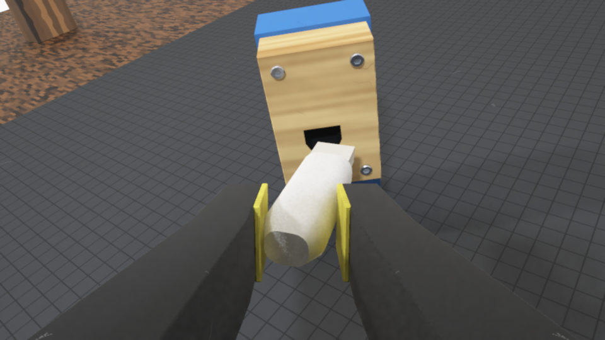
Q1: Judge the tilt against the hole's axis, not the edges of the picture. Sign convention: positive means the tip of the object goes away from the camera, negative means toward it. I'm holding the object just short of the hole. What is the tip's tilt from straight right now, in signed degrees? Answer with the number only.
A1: 14
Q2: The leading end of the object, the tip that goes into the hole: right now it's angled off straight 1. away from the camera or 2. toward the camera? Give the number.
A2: 1
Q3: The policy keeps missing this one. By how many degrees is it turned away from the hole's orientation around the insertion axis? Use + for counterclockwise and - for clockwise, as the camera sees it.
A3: -9°
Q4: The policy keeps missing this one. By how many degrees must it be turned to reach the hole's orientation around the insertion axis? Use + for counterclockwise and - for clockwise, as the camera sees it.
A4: 9°
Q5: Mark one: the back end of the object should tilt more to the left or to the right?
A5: right
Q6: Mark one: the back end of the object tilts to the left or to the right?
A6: left
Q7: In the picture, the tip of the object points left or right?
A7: right
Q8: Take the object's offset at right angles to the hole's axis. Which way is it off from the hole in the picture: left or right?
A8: Right
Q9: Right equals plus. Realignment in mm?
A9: -3 mm
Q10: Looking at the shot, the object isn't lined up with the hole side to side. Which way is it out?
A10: Right
